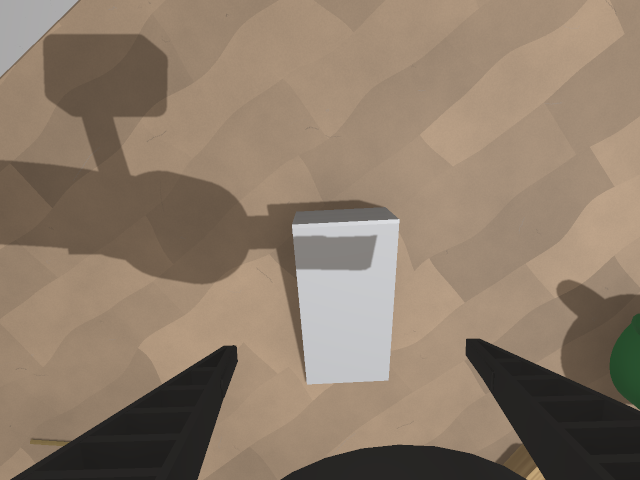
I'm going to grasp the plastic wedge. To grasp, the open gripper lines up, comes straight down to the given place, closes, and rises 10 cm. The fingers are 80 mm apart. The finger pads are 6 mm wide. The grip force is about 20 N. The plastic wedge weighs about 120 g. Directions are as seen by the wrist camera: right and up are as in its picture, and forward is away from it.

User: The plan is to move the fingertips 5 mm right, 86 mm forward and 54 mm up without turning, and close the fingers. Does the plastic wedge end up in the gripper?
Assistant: Yes
